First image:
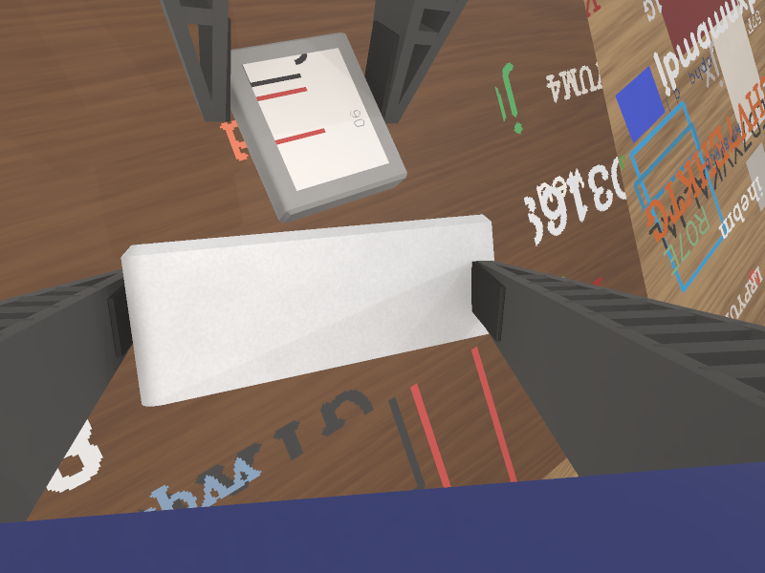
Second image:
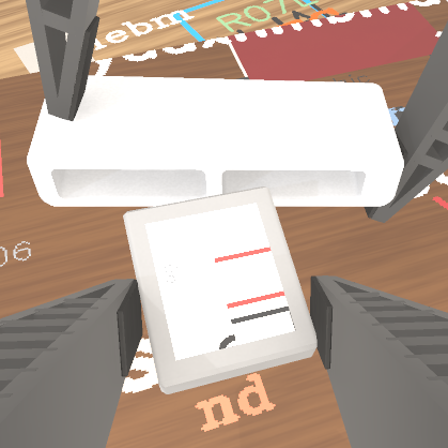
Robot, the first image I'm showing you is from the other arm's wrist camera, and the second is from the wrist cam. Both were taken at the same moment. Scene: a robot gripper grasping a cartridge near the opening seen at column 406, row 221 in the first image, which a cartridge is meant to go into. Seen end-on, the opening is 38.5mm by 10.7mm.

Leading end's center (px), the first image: (347,200)
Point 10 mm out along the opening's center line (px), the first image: (402,186)
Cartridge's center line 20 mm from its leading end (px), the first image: (317,132)
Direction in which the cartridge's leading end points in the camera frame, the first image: [0.40, 0.92, -0.04]
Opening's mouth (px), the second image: (131,184)
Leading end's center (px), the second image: (197,205)
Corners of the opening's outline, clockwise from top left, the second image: (49,168), (205,169), (207,199), (59,199)
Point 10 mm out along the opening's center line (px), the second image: (128,212)
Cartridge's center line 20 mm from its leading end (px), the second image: (216,275)
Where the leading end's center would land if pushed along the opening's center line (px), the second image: (198,186)
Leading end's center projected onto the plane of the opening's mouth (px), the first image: (349,226)

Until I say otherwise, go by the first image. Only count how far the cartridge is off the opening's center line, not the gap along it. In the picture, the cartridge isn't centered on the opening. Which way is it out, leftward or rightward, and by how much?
Leftward, 15.6 mm

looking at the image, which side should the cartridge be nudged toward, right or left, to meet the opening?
right

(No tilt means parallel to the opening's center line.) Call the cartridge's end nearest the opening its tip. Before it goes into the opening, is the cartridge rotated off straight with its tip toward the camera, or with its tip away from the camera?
It's rotated with its tip toward the camera.

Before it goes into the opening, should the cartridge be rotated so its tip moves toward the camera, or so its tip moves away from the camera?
It should be rotated so its tip moves away from the camera.

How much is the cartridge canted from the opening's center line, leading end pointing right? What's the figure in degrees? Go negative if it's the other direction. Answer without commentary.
+18

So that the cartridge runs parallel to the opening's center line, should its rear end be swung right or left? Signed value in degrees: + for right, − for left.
+18

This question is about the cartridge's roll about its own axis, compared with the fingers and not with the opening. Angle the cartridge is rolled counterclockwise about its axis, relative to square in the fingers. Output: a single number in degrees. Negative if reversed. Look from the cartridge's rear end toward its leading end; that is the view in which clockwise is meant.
-2

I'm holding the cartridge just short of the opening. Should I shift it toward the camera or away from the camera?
I should shift it away from the camera.

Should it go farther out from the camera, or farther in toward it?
Farther out from the camera, 7.1 mm.

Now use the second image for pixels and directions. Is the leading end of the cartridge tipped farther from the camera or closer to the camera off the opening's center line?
Closer

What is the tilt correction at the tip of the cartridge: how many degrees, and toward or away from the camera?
13° away from the camera
